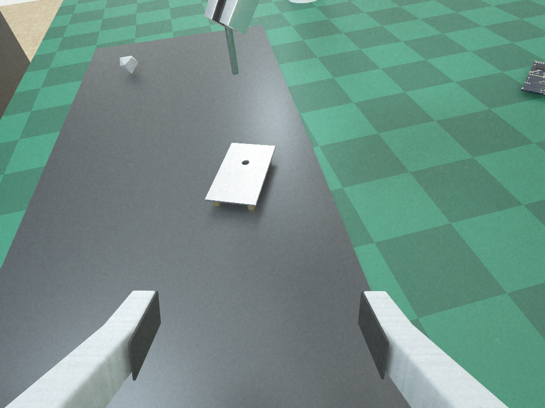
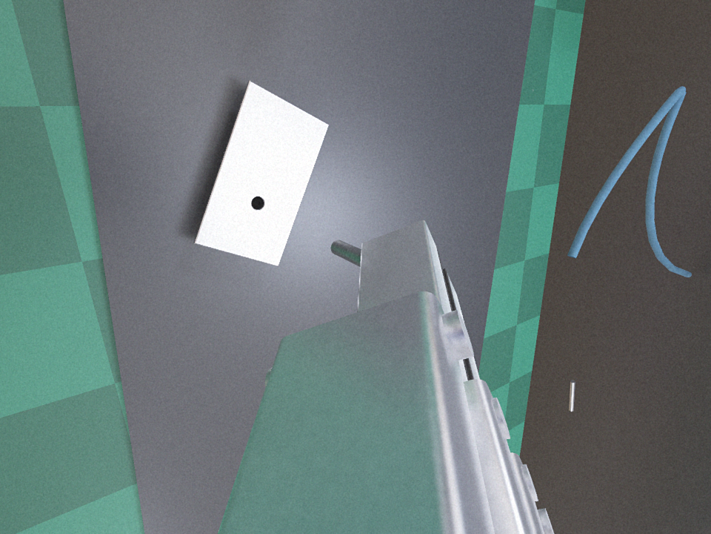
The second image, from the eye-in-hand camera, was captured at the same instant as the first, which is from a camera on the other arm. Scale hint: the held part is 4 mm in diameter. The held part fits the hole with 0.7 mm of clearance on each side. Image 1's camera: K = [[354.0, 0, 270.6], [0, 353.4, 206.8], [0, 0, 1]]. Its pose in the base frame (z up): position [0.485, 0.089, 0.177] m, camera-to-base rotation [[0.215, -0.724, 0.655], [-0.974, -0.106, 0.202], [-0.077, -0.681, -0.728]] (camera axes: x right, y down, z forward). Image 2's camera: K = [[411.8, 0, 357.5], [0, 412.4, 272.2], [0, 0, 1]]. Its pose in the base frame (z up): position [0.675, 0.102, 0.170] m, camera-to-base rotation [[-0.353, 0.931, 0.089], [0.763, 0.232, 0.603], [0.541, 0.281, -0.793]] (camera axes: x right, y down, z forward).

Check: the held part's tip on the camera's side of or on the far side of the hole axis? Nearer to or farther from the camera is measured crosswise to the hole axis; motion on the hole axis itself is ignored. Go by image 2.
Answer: Camera's side
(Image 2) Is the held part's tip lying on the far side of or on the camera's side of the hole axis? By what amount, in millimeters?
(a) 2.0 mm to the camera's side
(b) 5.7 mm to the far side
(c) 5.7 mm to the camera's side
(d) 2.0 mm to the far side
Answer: a
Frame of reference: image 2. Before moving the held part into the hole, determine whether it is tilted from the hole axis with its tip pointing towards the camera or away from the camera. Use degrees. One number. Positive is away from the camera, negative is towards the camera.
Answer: 0.0
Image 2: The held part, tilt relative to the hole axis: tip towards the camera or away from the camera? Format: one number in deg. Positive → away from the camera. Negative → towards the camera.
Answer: 0.0
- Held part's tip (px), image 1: [235, 73]
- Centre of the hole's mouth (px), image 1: [245, 162]
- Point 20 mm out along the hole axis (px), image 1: [241, 140]
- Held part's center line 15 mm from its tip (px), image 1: [231, 48]
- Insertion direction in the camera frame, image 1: [0.08, 0.68, 0.73]
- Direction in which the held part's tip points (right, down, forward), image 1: [0.08, 0.68, 0.73]
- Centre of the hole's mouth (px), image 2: [258, 203]
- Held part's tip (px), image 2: [337, 247]
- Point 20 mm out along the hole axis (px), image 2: [277, 211]
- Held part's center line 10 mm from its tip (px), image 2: [357, 256]
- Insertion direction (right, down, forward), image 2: [-0.54, -0.28, 0.79]
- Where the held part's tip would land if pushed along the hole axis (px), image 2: [251, 207]
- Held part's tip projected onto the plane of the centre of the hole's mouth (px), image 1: [249, 160]
